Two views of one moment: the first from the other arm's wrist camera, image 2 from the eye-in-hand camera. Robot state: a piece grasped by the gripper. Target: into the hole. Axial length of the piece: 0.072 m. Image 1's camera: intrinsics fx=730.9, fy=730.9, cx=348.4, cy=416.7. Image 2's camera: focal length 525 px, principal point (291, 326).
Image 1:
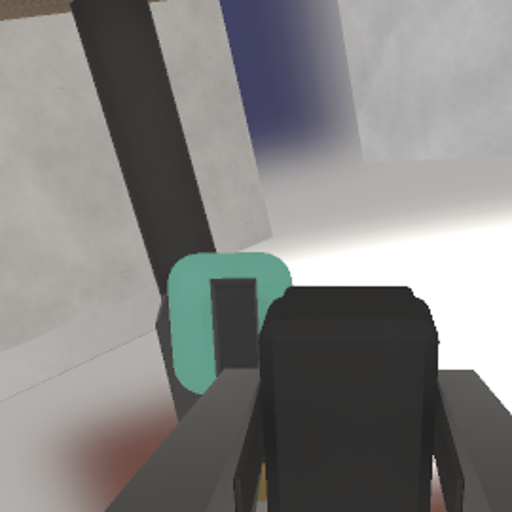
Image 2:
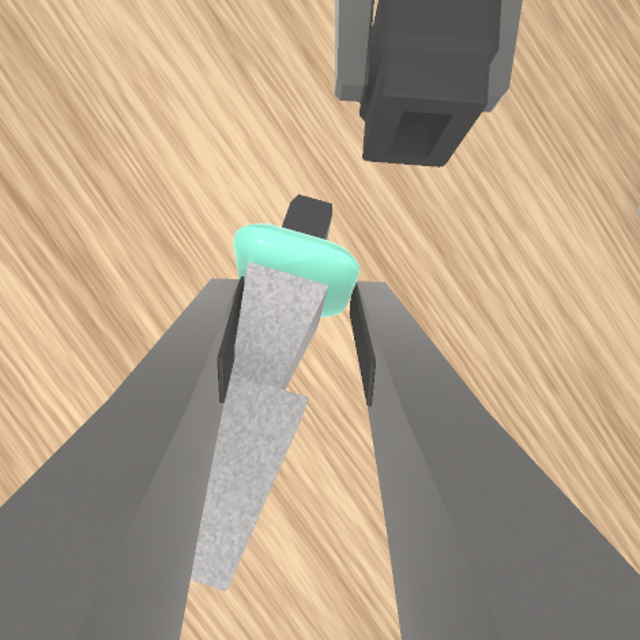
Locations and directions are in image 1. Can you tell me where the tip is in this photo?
(237, 329)
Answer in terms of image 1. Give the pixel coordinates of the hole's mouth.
(348, 375)
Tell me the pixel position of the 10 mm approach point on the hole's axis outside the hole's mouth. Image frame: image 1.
(348, 354)
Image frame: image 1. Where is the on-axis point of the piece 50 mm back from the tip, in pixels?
(225, 312)
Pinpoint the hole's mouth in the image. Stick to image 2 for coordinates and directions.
(417, 136)
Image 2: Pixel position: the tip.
(312, 218)
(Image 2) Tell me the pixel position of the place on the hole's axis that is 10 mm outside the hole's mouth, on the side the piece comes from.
(414, 181)
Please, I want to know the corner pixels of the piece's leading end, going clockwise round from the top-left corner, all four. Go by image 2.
(298, 194), (332, 203), (324, 240), (295, 231)
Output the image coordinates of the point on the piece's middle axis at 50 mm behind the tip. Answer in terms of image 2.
(236, 448)
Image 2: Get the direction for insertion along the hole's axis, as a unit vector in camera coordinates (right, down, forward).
[0.09, -0.99, 0.10]
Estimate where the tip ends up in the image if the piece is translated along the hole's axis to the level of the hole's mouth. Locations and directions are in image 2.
(320, 131)
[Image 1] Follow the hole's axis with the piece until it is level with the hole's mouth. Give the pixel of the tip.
(220, 368)
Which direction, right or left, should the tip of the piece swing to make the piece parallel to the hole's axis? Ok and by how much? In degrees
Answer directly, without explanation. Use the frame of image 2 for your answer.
left, 10°
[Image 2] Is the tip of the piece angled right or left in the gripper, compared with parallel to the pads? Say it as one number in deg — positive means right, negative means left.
+16
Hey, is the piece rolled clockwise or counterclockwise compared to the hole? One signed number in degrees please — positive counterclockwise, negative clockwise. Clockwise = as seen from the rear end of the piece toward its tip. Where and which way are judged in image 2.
0
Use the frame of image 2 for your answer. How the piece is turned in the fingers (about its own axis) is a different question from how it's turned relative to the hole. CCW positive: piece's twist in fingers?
-2°
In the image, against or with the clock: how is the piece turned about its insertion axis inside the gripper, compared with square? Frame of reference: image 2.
with the clock
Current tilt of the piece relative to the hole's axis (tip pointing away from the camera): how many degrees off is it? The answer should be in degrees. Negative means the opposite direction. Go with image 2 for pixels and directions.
+15
